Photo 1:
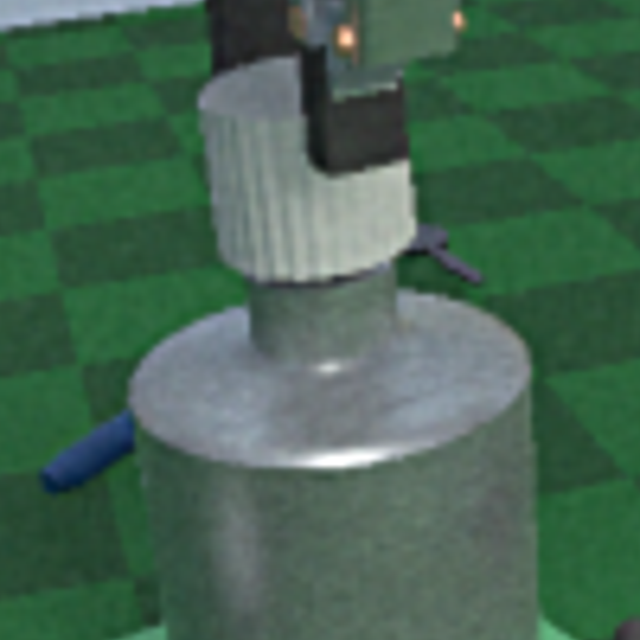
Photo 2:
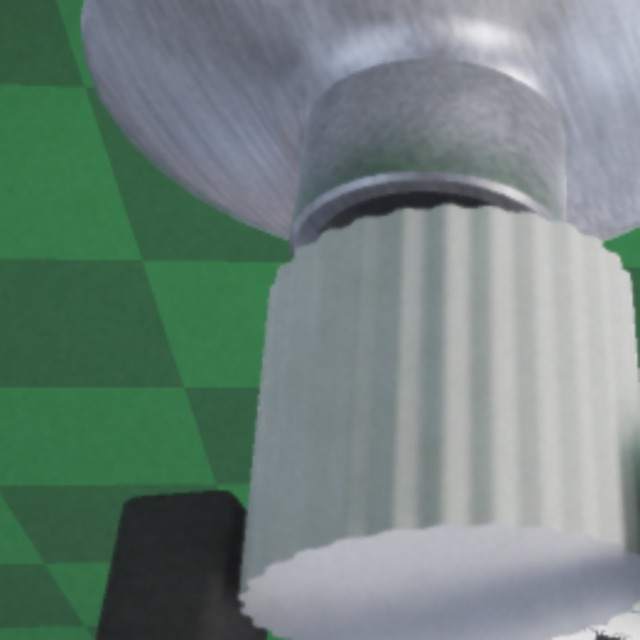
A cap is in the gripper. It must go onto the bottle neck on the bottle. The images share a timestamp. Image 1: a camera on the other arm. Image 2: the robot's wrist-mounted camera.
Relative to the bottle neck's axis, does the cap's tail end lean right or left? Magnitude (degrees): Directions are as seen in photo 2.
Right, 2 degrees

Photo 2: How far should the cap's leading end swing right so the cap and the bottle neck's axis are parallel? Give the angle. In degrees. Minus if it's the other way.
2

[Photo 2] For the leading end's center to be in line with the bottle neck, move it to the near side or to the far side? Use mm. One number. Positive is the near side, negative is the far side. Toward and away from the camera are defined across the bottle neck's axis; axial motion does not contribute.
0.3

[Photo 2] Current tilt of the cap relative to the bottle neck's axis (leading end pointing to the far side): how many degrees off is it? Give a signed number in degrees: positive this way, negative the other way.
-2
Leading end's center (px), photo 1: [317, 238]
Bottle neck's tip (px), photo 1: [318, 258]
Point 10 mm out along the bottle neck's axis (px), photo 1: [313, 202]
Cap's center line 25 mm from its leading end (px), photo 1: [300, 94]
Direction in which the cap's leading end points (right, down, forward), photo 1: [0.08, 0.92, 0.38]
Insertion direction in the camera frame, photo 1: [0.06, 0.94, 0.33]
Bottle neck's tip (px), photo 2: [429, 256]
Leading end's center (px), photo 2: [454, 301]
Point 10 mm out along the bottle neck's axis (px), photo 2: [423, 351]
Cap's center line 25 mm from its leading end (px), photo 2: [452, 576]
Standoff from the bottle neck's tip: 4.6 mm
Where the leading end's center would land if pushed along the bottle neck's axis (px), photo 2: [456, 258]
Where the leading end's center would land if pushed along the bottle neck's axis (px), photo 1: [319, 264]

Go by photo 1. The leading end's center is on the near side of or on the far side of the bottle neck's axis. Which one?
Near side

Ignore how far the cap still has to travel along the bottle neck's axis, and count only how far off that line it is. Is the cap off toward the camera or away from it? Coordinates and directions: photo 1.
toward
